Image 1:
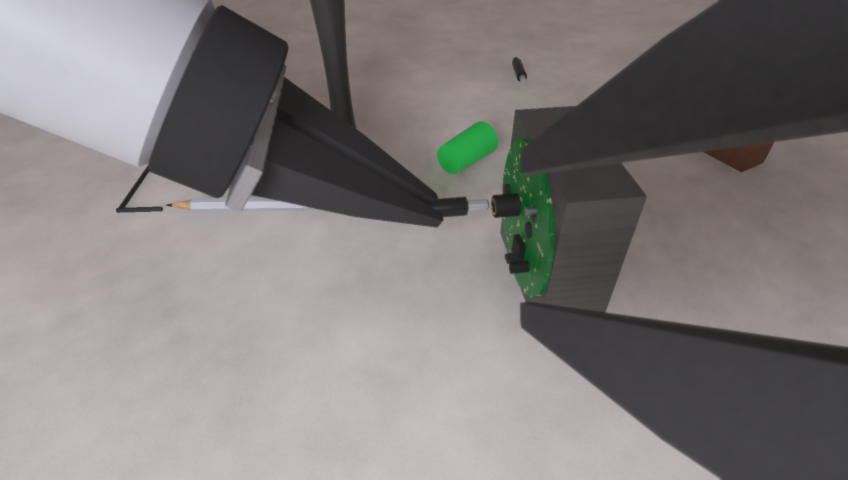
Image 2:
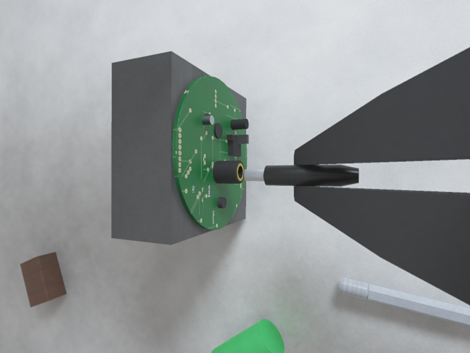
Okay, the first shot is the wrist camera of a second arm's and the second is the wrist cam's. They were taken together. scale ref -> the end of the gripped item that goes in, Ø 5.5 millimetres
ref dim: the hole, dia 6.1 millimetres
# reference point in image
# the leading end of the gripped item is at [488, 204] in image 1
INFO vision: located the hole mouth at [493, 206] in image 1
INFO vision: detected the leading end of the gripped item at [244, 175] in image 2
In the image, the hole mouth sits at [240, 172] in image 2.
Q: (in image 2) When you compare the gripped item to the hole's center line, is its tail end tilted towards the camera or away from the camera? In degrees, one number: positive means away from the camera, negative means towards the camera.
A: -0.5
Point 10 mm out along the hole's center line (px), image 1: [473, 208]
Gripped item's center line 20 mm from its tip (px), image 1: [447, 207]
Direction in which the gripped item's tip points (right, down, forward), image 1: [0.99, -0.08, 0.09]
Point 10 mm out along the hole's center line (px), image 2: [260, 172]
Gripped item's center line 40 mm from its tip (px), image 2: [333, 175]
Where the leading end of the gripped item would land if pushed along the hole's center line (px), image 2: [240, 175]
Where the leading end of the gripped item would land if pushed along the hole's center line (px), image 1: [493, 203]
